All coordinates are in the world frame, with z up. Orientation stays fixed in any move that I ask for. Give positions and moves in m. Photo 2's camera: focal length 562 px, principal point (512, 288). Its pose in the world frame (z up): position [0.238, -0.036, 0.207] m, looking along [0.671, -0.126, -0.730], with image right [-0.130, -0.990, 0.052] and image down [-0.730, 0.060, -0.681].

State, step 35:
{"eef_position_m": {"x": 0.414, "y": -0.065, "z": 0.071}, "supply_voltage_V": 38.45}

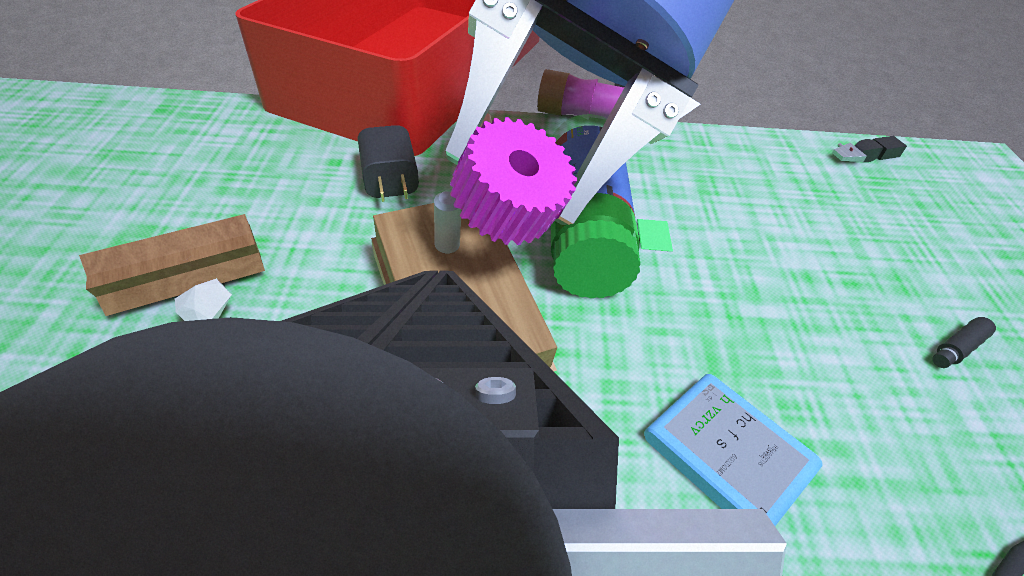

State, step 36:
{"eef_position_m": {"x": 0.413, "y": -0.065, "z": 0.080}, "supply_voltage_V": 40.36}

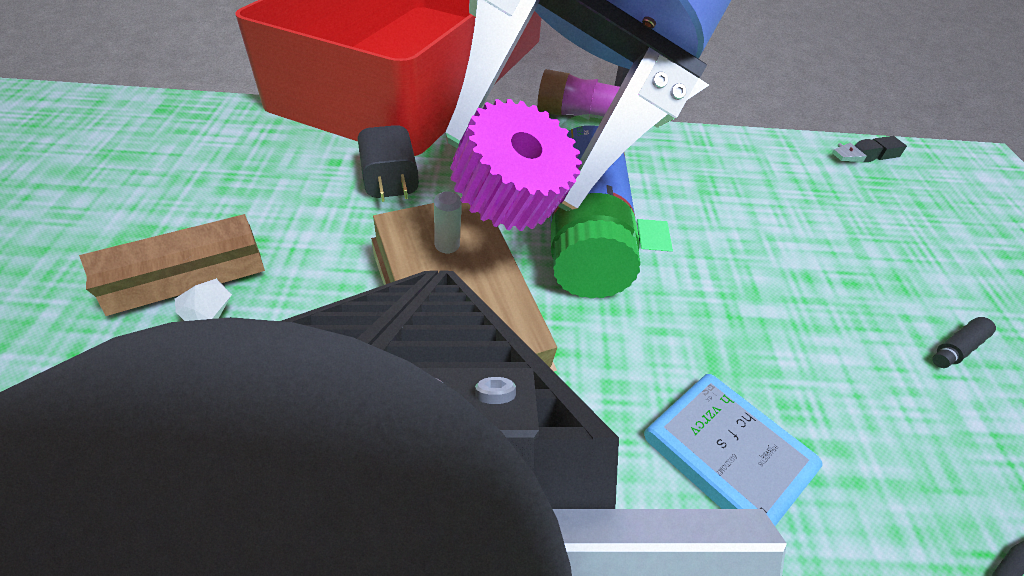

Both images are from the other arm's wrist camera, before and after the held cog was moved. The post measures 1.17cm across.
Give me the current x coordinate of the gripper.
0.413 m
